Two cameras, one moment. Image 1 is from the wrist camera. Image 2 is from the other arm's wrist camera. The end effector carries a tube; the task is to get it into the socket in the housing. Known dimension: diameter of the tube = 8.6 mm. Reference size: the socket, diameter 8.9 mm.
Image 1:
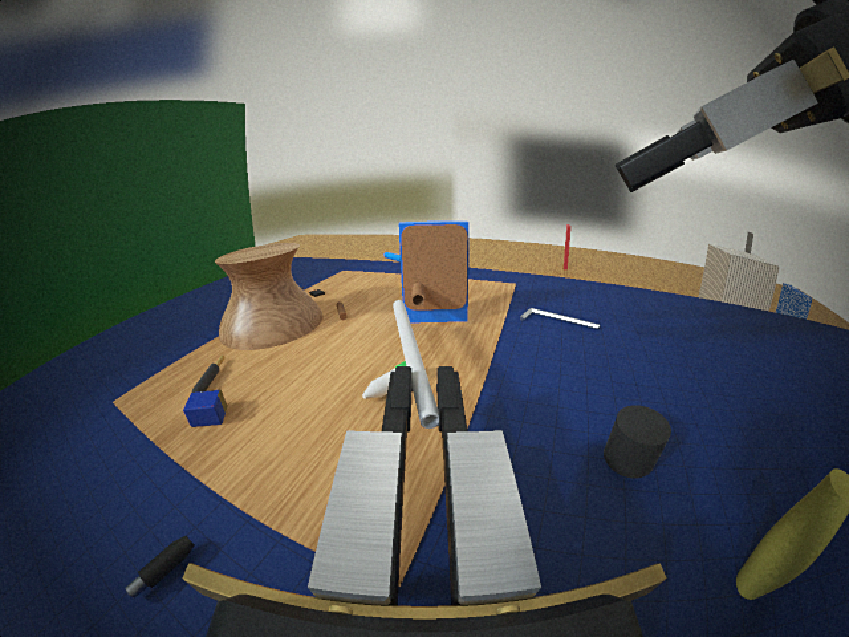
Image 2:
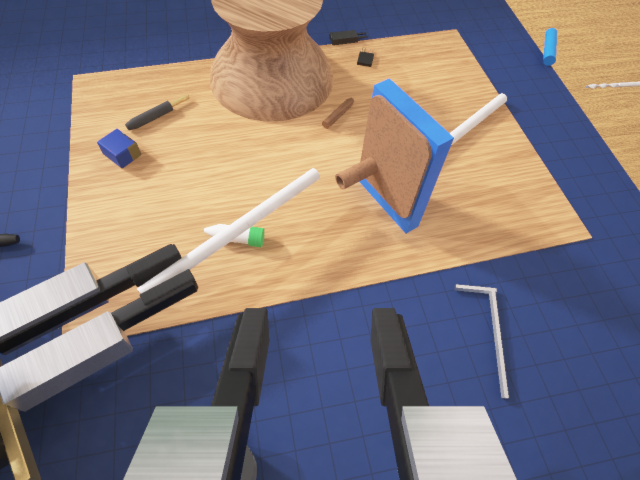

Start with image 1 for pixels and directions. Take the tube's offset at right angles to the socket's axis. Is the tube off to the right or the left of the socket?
It's off to the left.
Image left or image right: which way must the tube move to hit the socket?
Image right
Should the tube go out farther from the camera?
No
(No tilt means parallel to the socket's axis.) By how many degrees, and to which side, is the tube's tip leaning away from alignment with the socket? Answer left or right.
9 degrees, left
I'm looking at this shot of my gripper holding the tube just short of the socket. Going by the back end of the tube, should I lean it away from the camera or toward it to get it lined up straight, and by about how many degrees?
Away from the camera, 2°
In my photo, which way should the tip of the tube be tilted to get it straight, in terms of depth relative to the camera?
Toward the camera
